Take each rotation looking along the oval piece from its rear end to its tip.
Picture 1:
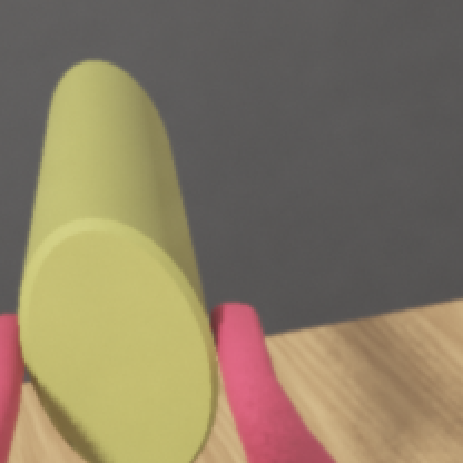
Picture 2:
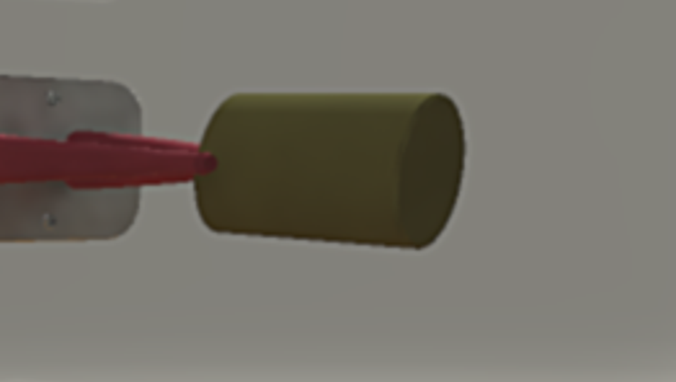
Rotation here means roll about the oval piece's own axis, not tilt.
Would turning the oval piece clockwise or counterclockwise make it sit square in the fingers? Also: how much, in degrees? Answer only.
13° clockwise
